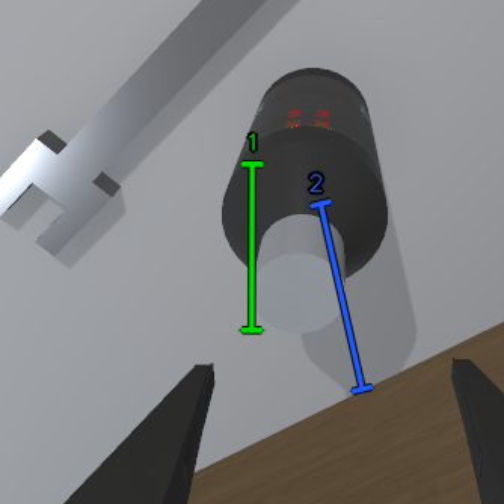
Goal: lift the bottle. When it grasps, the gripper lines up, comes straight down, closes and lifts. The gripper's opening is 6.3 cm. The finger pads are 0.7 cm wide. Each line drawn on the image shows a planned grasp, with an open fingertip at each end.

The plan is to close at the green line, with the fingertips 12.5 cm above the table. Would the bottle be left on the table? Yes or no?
Yes
